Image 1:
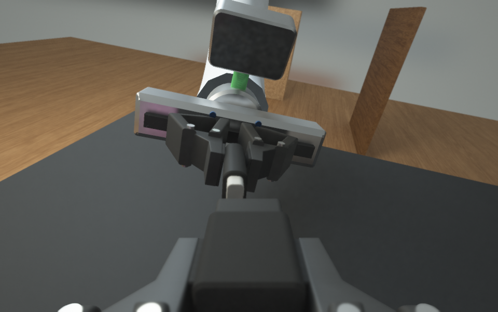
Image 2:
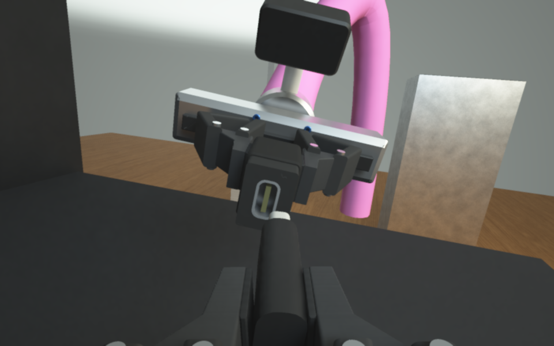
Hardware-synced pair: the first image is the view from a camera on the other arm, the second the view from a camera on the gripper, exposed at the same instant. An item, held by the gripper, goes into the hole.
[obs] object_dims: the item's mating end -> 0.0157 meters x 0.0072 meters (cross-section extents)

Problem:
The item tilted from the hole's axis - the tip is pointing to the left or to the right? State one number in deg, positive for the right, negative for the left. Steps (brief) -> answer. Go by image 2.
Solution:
Tip at (277, 230)
30 mm back along its center line: (277, 295)
If it were straight, that would be at (270, 295)
The difference has a component of 7.4 px to the right
At about 3.86 px/mm, that's 7.4 / 3.86 = 1.9 mm
Its tail end leans asin(1.9 / 30) = 4° that way, so its tip points to the left
=> -4
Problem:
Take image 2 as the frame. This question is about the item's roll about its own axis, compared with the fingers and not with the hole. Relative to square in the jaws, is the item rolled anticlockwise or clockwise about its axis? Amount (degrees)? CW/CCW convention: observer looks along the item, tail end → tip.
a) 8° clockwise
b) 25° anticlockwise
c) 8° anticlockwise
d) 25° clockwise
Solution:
a
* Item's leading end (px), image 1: (234, 200)
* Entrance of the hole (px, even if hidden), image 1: (248, 234)
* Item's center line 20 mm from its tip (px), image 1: (234, 178)
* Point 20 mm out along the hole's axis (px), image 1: (248, 203)
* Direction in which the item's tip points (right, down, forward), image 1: [0.06, 0.41, -0.91]
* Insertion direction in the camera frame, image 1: [0.00, 0.40, -0.92]
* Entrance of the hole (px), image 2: (265, 200)
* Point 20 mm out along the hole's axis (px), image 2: (260, 226)
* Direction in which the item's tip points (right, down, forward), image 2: [0.00, -0.39, 0.92]
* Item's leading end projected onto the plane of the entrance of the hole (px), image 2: (280, 202)
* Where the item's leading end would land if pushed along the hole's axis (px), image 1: (231, 232)
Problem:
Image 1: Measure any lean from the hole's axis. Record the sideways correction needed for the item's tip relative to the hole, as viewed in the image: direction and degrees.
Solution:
Left, 4°
